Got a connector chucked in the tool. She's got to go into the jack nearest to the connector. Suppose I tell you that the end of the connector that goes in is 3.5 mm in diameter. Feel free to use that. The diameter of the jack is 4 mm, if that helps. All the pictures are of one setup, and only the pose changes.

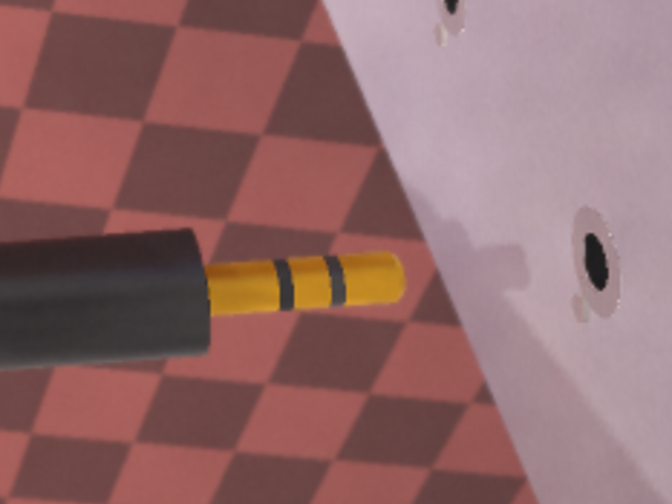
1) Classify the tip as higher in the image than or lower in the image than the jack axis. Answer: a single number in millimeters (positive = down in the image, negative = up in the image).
0.0
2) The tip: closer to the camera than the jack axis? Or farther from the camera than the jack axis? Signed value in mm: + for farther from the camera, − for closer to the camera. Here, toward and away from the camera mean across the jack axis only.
0.0
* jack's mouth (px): [595, 261]

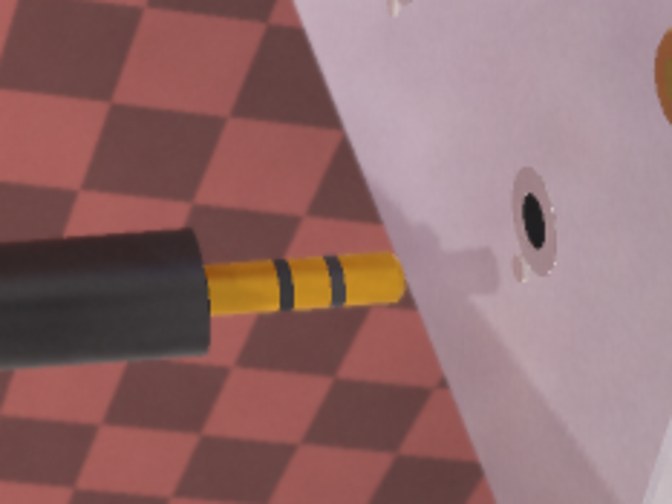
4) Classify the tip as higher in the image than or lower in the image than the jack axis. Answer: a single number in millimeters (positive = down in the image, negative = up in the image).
3.1
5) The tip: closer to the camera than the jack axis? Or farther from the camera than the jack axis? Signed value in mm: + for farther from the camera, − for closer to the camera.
-0.9
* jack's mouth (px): [534, 221]

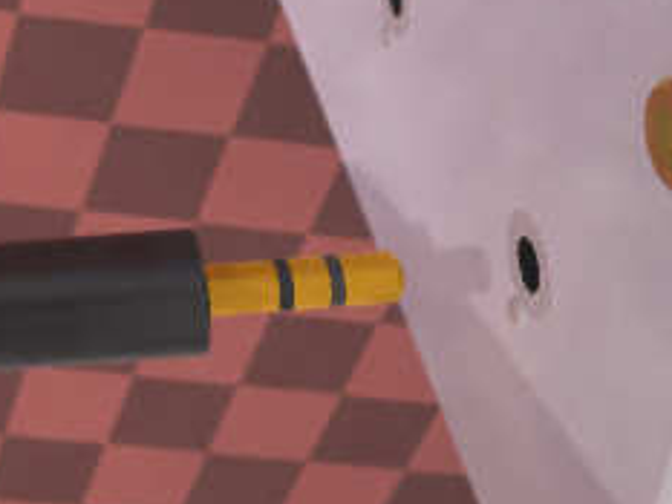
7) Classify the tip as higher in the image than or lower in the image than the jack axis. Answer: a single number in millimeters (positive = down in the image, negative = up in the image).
0.1
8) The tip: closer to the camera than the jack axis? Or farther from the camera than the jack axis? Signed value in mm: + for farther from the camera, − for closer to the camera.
0.1
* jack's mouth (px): [528, 264]

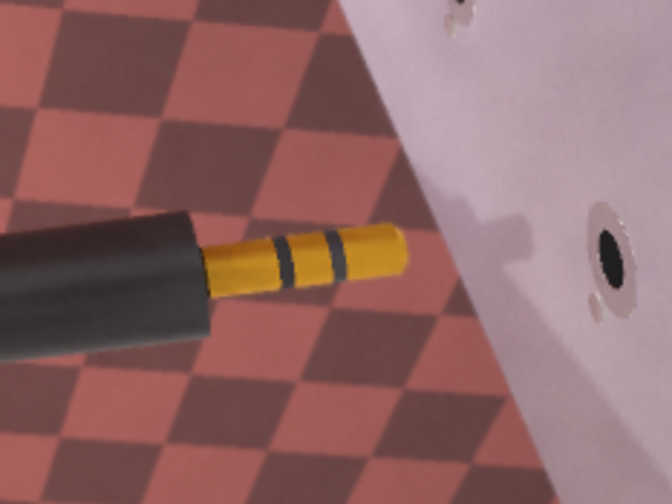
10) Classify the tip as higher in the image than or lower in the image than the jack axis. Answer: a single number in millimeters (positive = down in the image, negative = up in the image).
-2.1
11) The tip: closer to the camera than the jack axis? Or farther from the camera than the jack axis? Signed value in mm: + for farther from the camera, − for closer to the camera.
2.0
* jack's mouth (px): [611, 259]

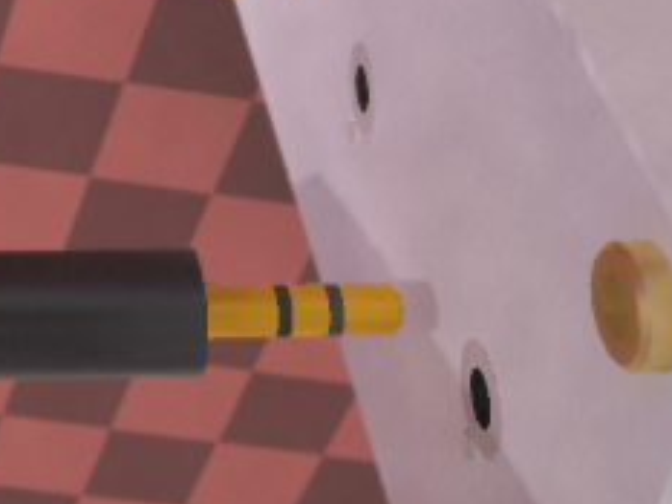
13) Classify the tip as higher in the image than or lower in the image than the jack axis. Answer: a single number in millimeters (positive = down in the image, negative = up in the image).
-6.0
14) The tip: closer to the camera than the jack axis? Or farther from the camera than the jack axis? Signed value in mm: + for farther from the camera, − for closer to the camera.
4.5
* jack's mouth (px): [480, 398]

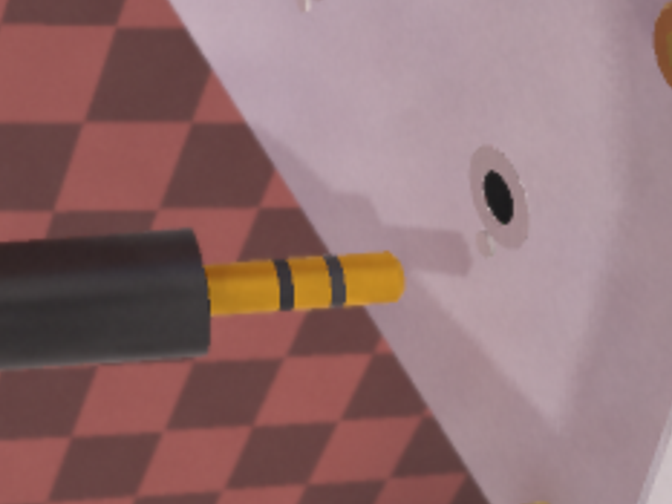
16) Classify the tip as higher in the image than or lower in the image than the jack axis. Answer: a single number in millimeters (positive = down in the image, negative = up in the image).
3.8
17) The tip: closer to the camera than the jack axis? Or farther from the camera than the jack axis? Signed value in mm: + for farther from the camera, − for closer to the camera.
-3.1
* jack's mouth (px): [498, 197]

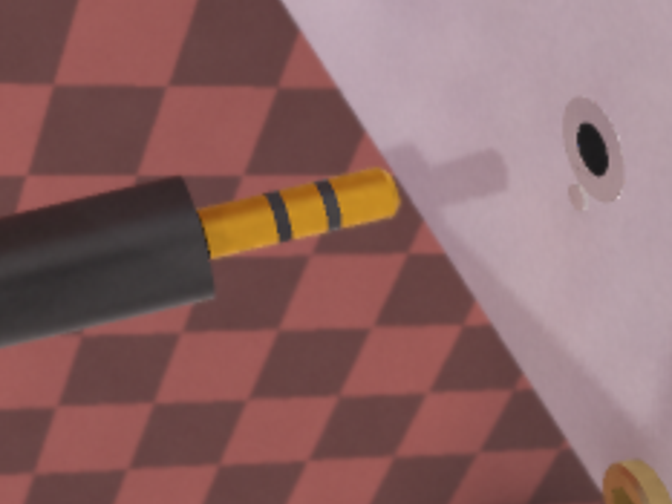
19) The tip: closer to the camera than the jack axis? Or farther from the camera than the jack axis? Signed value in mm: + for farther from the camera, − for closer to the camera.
-1.7
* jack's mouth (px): [592, 149]
